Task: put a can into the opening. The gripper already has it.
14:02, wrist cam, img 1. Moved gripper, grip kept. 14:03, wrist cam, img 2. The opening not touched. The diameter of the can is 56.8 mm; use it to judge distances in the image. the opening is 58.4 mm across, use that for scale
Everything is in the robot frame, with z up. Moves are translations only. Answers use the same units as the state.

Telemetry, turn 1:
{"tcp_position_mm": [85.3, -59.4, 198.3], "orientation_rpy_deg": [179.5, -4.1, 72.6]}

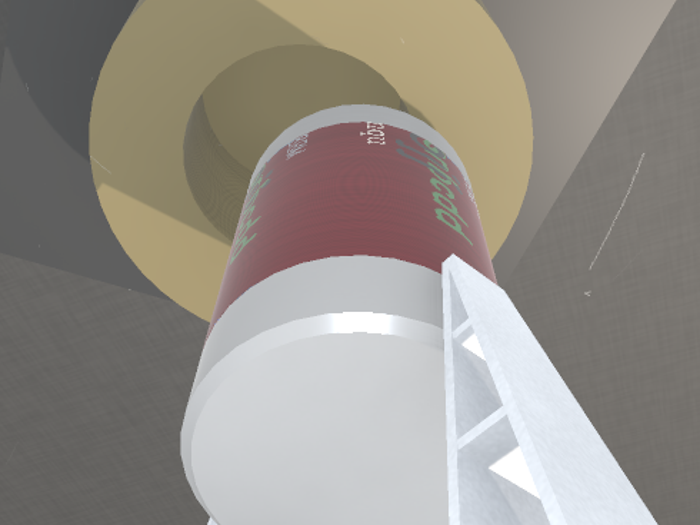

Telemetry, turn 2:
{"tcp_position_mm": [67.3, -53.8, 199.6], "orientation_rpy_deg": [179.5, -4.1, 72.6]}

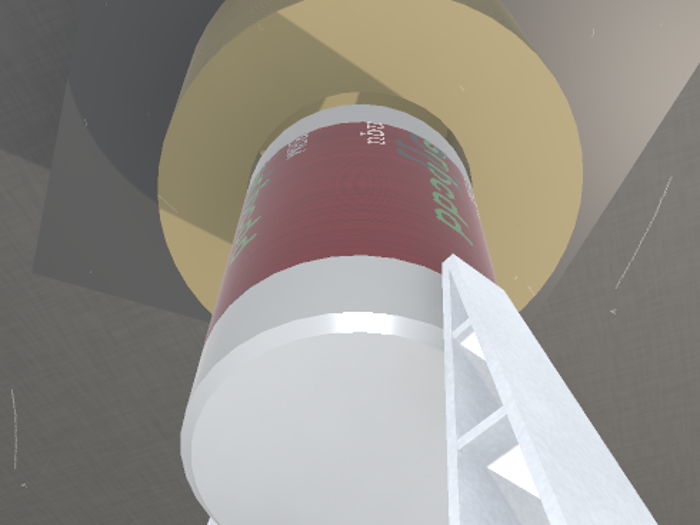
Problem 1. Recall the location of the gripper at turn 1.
[85.3, -59.4, 198.3]
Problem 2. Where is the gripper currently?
[67.3, -53.8, 199.6]
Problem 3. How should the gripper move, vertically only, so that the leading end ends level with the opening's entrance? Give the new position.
[67.3, -53.8, 193.2]
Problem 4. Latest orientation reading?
[179.5, -4.1, 72.6]
